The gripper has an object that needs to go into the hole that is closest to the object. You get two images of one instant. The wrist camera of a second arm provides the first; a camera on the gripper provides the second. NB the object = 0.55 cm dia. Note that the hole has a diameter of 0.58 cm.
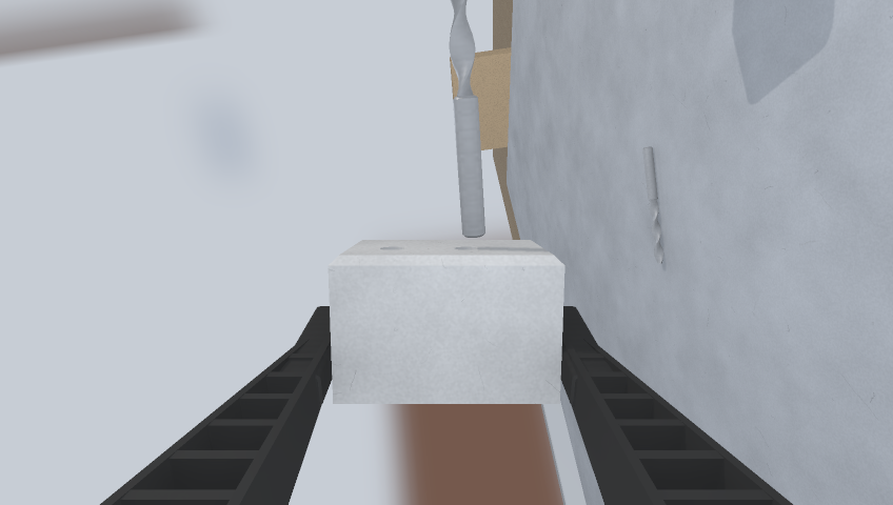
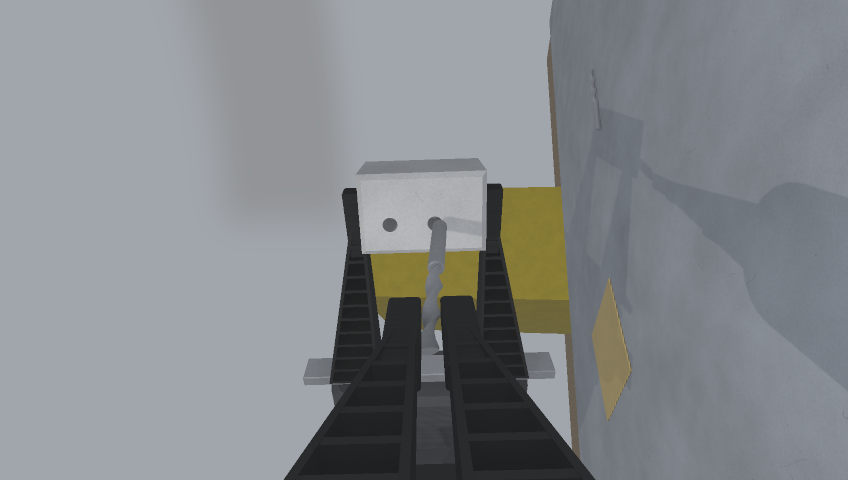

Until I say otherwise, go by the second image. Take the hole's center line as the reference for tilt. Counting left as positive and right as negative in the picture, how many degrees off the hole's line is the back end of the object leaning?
5°
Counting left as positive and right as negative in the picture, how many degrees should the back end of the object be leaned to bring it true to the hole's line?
-5°
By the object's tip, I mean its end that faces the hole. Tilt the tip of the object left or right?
Left
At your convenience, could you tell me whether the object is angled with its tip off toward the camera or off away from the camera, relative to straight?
Toward
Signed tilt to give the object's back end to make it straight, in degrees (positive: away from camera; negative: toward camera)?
-9°
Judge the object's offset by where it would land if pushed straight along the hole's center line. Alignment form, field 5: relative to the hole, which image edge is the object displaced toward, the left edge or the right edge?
Right edge
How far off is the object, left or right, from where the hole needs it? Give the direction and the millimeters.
1.8 mm right
